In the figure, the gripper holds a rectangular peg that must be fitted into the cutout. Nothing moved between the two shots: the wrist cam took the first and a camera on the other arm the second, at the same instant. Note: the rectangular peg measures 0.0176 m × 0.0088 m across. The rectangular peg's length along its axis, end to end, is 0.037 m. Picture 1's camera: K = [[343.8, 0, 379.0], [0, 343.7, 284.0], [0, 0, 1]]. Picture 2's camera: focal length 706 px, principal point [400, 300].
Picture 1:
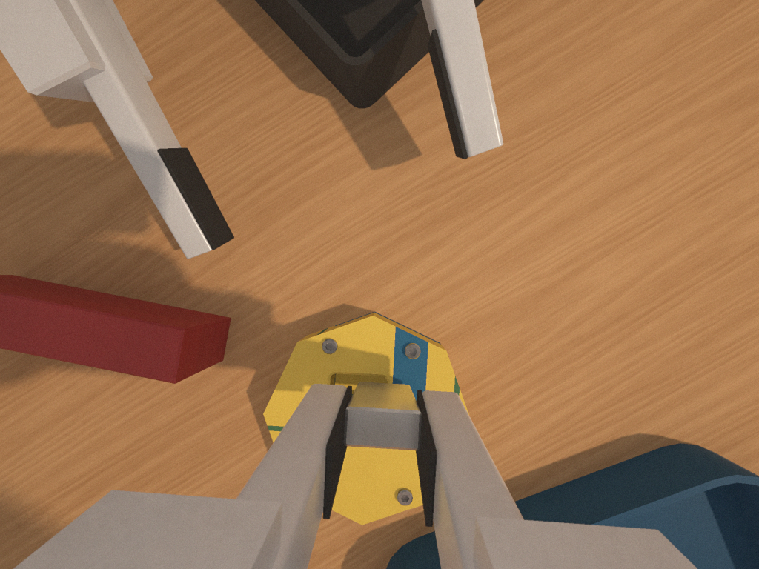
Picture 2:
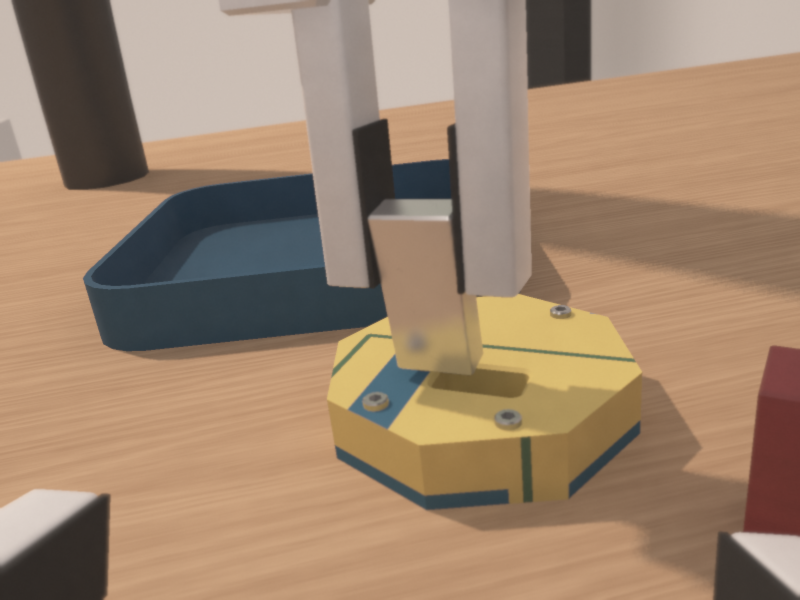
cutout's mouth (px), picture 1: [357, 391]
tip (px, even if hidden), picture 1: [383, 396]
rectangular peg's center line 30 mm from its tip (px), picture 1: [382, 420]
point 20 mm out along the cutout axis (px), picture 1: [351, 414]
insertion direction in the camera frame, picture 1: [0.03, -0.01, 1.00]
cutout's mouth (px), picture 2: [480, 378]
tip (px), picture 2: [440, 361]
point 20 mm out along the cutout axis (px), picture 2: [474, 294]
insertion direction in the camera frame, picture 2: [0.11, 0.91, 0.39]
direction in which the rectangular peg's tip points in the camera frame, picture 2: [0.16, 0.85, 0.50]
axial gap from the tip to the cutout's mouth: 3.1 mm
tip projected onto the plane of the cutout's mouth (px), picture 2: [442, 373]
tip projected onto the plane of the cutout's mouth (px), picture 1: [383, 393]
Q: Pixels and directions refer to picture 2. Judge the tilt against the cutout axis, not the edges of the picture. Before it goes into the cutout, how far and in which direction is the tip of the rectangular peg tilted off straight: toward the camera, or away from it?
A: 7° away from the camera
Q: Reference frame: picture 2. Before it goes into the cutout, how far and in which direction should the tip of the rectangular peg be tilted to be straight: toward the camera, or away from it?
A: 7° toward the camera
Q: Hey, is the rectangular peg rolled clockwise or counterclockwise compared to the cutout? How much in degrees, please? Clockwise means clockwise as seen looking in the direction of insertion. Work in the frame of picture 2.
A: 0°
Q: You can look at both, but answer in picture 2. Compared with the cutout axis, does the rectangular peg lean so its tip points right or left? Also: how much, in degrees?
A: right, 3°
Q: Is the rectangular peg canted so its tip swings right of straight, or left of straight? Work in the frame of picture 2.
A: Right
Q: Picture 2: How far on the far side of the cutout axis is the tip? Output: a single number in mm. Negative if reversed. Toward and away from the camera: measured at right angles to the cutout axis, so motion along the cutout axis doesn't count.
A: 3.2
